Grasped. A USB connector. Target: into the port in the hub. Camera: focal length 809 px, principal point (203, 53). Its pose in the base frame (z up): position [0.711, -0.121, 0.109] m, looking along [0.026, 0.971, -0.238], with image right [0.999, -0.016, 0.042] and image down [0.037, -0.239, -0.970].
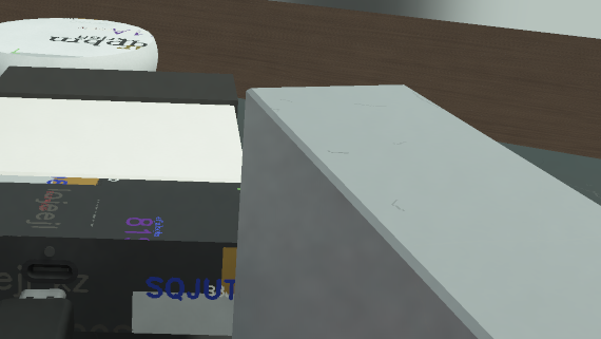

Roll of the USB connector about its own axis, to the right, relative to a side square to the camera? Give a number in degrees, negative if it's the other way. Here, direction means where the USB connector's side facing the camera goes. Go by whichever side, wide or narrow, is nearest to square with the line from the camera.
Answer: -19
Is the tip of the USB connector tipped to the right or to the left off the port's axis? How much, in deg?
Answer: 0 deg
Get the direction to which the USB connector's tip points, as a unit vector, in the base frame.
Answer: [0.00, 1.00, 0.00]
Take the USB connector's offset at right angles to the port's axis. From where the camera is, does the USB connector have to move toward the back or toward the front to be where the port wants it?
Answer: front
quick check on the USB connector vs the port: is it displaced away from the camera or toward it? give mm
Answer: away from the camera, 0.7 mm
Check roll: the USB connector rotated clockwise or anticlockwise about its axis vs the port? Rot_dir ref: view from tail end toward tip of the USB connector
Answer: Anticlockwise
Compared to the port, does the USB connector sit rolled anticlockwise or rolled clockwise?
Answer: Anticlockwise
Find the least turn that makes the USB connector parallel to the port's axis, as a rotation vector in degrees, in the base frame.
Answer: [0, 0, 0]
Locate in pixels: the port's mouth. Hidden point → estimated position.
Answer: (49, 271)
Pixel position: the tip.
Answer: (43, 294)
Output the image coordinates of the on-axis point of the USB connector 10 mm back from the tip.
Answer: (33, 325)
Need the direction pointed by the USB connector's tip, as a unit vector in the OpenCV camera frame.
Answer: [-0.02, -0.24, 0.97]
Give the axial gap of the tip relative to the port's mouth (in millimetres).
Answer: 7.2 mm
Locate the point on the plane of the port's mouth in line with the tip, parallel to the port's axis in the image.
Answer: (50, 274)
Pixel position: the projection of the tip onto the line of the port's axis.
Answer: (43, 291)
